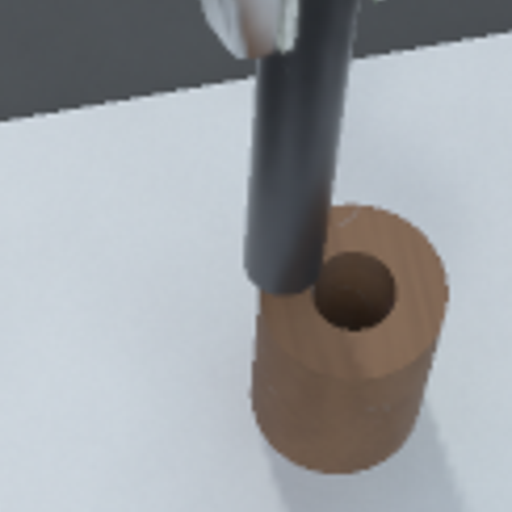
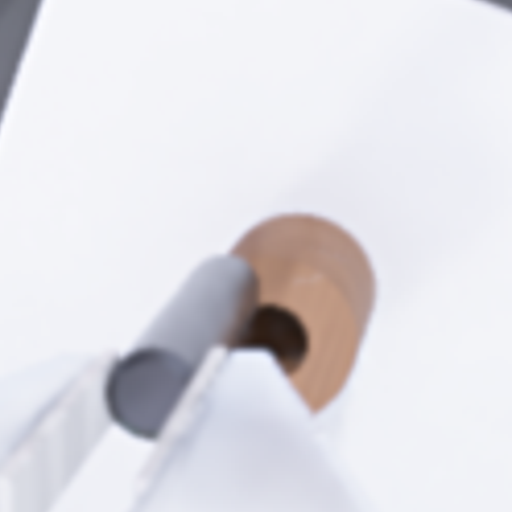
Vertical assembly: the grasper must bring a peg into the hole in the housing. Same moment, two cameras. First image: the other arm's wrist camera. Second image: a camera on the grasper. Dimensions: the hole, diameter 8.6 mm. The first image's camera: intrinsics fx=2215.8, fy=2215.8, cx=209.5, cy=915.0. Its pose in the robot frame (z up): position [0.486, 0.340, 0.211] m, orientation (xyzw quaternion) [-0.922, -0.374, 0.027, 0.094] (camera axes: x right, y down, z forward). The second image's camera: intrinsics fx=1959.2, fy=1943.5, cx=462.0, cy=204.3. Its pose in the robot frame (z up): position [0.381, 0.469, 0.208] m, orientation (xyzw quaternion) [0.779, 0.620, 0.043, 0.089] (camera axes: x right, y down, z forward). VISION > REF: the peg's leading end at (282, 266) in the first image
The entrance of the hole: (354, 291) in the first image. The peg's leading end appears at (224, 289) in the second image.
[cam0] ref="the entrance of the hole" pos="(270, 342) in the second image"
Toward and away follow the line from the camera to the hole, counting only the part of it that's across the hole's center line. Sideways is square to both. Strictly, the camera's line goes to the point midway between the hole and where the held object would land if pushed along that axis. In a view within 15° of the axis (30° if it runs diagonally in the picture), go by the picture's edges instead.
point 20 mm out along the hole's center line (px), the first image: (372, 187)
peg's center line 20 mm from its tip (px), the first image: (294, 145)
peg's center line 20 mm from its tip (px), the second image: (199, 326)
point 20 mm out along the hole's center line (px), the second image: (241, 396)
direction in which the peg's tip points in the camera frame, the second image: [0.00, -0.14, 0.99]
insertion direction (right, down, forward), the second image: [0.04, -0.19, 0.98]
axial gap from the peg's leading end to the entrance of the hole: 0.4 mm
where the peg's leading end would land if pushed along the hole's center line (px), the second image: (224, 288)
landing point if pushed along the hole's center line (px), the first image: (282, 268)
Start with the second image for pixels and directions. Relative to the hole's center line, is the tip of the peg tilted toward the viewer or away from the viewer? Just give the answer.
away
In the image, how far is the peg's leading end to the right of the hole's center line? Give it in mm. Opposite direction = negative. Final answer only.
-7.1
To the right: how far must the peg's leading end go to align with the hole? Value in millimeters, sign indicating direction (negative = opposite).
7.1
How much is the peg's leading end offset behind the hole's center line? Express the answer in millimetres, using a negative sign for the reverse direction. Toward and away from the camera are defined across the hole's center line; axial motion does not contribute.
-2.6
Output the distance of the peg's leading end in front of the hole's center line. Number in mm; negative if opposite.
2.6
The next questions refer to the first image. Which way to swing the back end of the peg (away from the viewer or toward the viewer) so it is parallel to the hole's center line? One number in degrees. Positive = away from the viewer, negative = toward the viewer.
-4
